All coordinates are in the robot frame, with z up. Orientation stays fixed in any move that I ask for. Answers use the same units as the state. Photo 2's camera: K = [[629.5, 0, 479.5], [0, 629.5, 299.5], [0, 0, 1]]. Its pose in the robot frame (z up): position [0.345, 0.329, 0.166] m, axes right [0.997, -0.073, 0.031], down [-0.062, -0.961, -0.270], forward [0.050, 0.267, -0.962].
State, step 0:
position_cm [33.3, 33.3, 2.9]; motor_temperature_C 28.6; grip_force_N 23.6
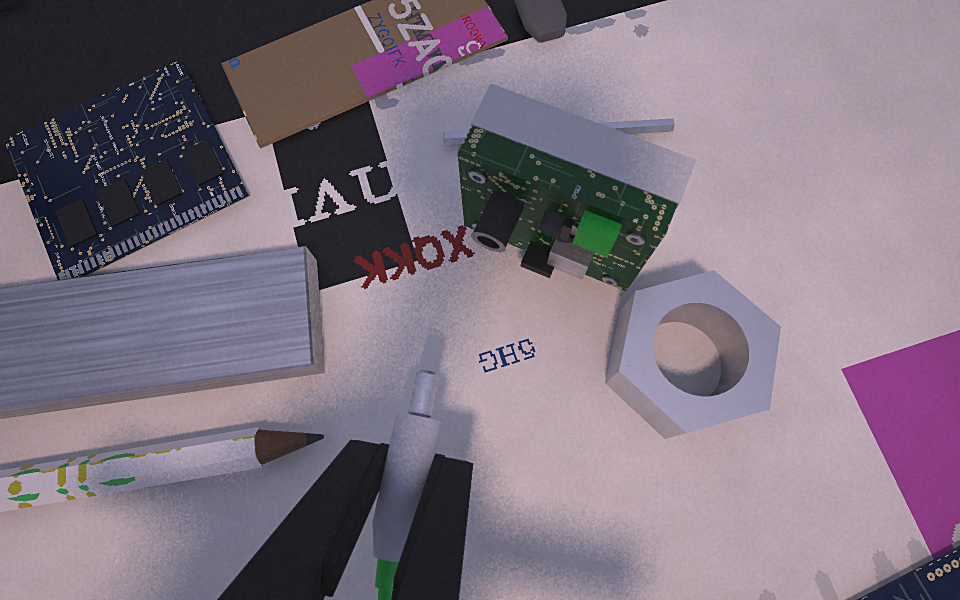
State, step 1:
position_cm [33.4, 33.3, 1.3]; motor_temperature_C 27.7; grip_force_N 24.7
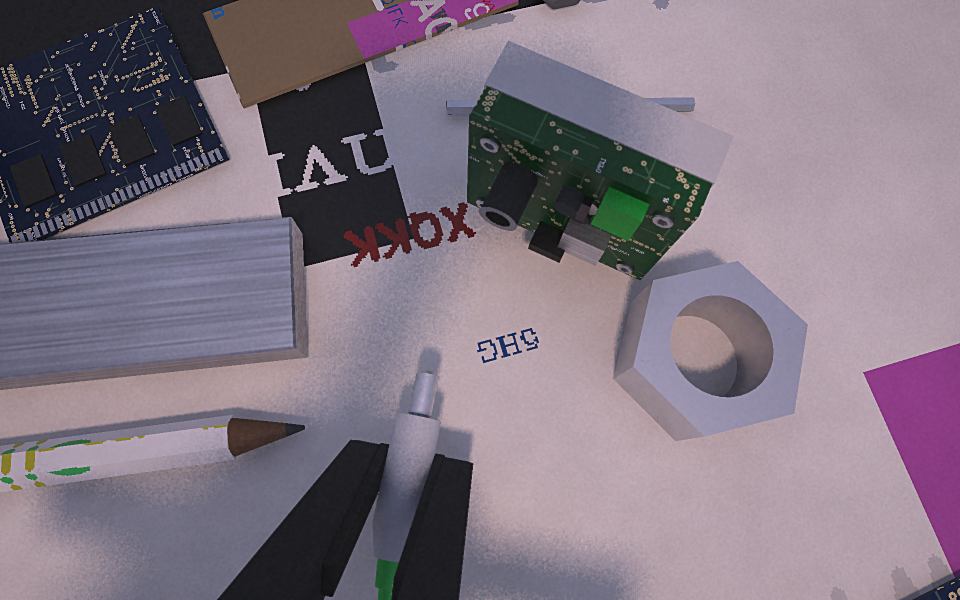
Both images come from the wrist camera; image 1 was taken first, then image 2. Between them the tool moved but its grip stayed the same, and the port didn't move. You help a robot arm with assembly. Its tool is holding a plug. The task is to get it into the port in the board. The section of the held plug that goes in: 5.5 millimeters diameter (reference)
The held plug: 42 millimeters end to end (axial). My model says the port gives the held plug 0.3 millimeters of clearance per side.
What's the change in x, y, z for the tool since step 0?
[0.1, 0.0, -1.6]

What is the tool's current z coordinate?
1.3
